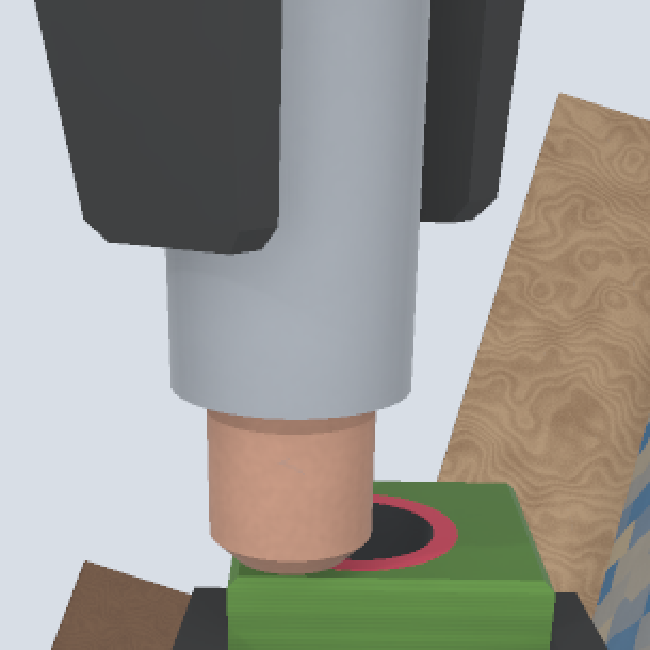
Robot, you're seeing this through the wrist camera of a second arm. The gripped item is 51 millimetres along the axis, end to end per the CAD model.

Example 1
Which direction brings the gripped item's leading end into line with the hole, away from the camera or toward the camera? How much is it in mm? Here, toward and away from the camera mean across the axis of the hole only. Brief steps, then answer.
Leading end at (290, 551), hole at (356, 529)
Gap along the axis ≈ 0.1 mm
Pushed straight in, it lands at (290, 553)
Its miss has a component of 24.9 px toward the camera
Scale that way ≈ 4.61 px/mm
Offset = 24.9 / 4.61 = 5.4 mm
Answer: Away, 5.4 mm

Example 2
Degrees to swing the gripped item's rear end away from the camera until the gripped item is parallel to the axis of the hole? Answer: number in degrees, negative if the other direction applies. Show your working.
Leading end at (290, 551)
30 mm back along its center line: (292, 161)
If it were straight, that would be at (292, 161)
The difference has a component of 0.0 px toward the camera
At about 1.68 px/mm, that's 0.0 / 1.68 = 0.0 mm
Its rear end leans asin(0.0 / 30) = 0° that way
Answer: 0

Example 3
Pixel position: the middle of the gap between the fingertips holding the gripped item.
(296, 230)

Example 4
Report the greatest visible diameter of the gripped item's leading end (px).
112 px

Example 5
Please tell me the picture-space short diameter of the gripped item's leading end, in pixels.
44 px

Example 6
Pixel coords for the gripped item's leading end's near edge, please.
(288, 574)

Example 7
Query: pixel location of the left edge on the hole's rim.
(278, 527)

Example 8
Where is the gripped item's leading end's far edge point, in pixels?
(292, 530)

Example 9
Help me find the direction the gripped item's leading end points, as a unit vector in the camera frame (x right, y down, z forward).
[-0.02, 0.89, 0.45]
